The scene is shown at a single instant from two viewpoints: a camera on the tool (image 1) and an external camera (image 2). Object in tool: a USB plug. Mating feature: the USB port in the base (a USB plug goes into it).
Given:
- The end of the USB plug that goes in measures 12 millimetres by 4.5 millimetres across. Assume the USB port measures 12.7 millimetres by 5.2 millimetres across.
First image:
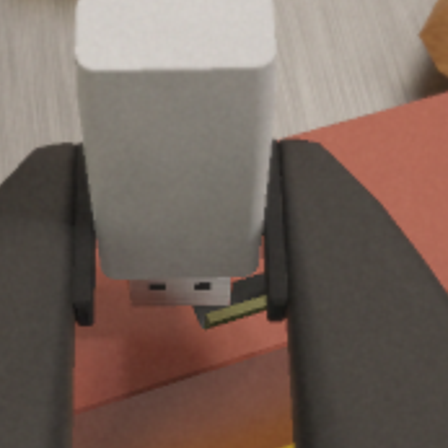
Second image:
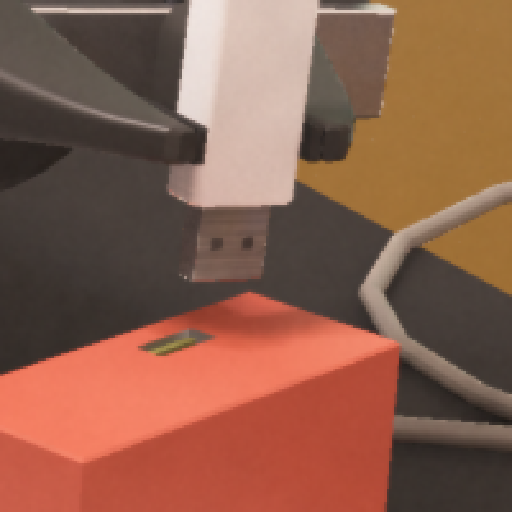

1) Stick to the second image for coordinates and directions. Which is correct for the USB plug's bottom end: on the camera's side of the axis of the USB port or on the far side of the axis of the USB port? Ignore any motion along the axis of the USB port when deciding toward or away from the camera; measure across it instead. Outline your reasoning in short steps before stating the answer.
The second image: tip at (219, 276), USB port at (176, 342)
The first image: tip at (180, 289), USB port at (241, 298)
Let g be the gap along the axis, d the offset away from the second image's camera, and s the offset to the right in the second image
s ≈ 5.7 mm
In the second image it looks 10.1 mm out along the axis: 0.94 g + 0.35 d = 10.1
In the first image it looks -0.8 mm out along the axis: 0.46 g - 0.85 d + 0.24 s = -0.8
Solving: g = 8.2 mm, d = 7.0 mm
=> Far side
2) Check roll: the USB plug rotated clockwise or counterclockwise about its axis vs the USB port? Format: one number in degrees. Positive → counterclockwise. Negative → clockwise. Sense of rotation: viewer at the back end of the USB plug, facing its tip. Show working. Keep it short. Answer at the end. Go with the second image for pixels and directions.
Across its tip, its midline runs from (184, 278) to (254, 275)
Matched to the USB port, that would run from (193, 281) to (245, 271)
So it's rolled about 20° clockwise
=> -20
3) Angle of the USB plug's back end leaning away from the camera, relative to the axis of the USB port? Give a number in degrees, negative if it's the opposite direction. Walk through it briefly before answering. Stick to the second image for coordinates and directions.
If it were straight, the USB plug would be seen about 71° from end-on
It's seen about 75° from end-on
Its back end leans 75 - 71 = 4° away from the camera, so its tip points towards the camera
=> 4
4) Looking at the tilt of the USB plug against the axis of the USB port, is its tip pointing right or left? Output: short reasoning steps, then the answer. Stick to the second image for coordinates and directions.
Tip at (219, 276)
30 mm back along its center line: (244, 78)
If it were straight, that would be at (233, 81)
The difference has a component of 11.3 px right
At about 6.92 px/mm, that's 11.3 / 6.92 = 1.6 mm
Its back end leans asin(1.6 / 30) = 3° that way, so its tip points left
=> Left
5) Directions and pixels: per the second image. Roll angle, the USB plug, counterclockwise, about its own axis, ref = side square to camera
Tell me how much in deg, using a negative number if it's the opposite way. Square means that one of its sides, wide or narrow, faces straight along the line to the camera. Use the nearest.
33
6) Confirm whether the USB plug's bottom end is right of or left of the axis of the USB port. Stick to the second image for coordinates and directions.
Right
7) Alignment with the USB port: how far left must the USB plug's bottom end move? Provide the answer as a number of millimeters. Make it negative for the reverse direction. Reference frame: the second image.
5.7
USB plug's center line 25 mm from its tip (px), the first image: (178, 187)
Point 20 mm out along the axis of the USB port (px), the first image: (261, 220)
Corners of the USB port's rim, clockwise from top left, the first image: (187, 295), (278, 267), (294, 301), (202, 330)
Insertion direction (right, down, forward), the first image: [-0.07, 0.56, 0.83]
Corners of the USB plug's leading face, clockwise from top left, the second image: (177, 273), (246, 270), (261, 279), (192, 282)
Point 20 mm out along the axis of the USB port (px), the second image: (185, 213)
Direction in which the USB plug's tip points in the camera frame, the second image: [-0.10, 0.95, 0.30]
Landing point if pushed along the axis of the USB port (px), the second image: (215, 328)
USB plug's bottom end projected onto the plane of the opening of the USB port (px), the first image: (175, 319)
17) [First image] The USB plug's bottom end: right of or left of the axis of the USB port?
Left
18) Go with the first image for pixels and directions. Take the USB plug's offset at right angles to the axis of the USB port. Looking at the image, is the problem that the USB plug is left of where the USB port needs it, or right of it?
It's left of it.
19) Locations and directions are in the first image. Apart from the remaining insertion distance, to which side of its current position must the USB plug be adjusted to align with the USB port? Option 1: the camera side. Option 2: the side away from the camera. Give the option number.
2
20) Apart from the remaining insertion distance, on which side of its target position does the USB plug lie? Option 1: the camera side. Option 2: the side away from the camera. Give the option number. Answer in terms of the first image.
1
